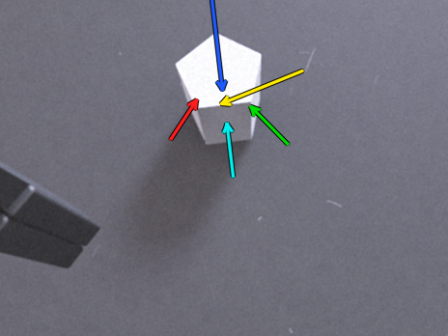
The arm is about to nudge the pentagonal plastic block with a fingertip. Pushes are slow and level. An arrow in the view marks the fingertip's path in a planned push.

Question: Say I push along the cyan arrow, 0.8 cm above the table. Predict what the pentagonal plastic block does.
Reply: It slides along with almost no turn.
